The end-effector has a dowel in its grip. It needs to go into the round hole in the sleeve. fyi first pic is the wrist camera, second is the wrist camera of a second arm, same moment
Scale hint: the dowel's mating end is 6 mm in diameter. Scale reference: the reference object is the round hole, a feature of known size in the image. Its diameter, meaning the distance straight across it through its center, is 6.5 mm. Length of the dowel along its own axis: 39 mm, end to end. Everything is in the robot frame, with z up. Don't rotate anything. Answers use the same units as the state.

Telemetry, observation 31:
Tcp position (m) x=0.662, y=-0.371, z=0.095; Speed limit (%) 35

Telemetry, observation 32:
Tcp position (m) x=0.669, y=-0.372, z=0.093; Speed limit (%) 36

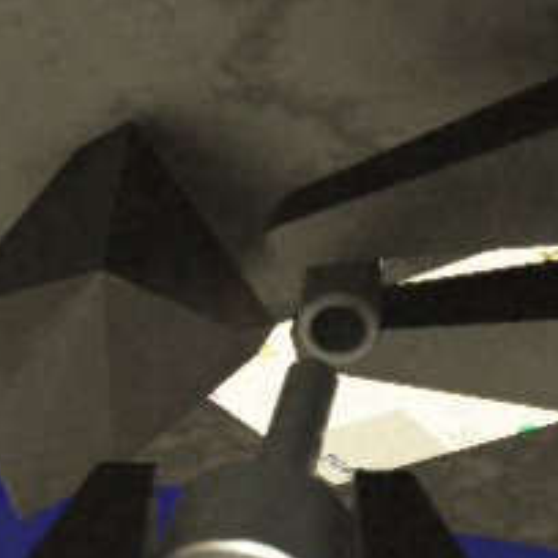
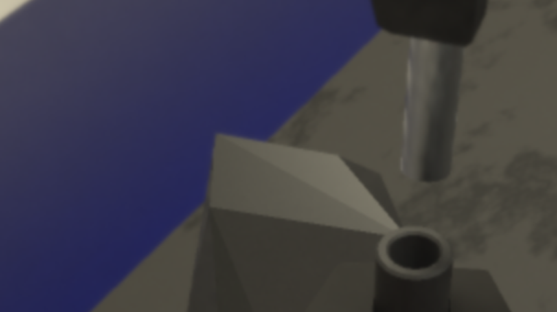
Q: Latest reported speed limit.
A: 36%
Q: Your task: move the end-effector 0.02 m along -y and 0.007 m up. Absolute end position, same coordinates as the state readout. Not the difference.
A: x=0.669, y=-0.392, z=0.100
